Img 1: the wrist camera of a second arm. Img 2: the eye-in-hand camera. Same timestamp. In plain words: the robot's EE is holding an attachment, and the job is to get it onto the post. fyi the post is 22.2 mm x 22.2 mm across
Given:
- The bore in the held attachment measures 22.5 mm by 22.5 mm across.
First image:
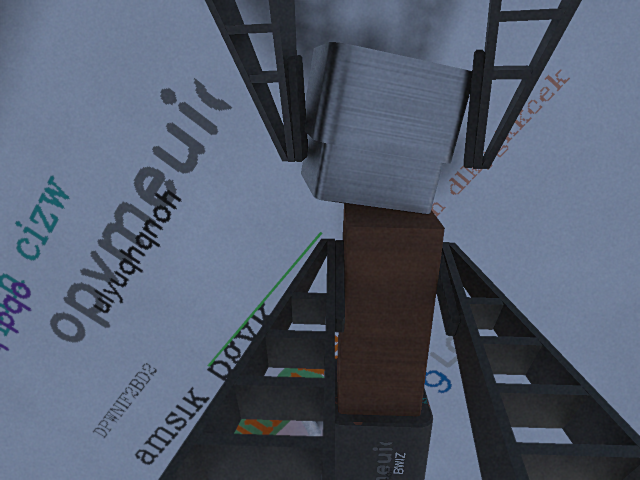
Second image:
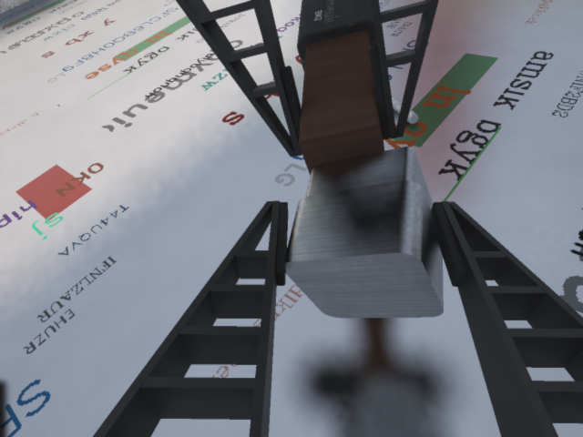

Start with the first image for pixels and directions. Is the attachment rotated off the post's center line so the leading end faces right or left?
left
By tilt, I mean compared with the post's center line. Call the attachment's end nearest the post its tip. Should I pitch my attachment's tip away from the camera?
Yes.
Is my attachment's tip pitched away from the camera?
No.
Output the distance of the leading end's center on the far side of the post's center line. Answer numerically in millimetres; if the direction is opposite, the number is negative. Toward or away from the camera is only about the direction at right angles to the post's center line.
9.4
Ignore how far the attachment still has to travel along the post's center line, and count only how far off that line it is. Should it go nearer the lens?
Yes
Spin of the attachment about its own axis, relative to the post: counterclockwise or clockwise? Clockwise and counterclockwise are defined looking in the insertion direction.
counterclockwise
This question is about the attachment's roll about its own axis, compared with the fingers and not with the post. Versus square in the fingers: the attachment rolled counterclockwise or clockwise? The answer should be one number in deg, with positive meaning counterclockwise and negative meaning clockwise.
26
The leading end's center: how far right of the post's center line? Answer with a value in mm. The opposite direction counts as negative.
-7.9
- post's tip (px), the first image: (390, 213)
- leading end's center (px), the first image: (360, 192)
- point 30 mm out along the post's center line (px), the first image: (400, 84)
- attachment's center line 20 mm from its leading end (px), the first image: (376, 115)
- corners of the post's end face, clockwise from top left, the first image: (343, 200), (426, 202), (446, 229), (346, 226)
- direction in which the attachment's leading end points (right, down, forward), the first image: [-0.18, 0.93, 0.32]
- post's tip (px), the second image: (345, 163)
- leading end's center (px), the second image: (374, 190)
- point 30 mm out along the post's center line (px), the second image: (348, 248)
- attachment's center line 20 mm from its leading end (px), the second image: (368, 246)
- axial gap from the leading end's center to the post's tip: 2.5 mm
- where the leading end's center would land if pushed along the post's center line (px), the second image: (374, 184)
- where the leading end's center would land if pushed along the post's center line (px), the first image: (359, 201)
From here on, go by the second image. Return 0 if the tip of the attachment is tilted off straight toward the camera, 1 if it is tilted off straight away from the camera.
0
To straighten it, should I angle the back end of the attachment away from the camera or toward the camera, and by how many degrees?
Toward the camera, 3 degrees
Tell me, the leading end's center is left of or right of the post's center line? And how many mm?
8.0 mm right
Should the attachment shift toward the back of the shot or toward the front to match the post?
Toward the front
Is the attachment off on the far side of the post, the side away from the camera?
Yes
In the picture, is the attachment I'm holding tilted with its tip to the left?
No
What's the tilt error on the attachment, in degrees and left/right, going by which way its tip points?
8° right
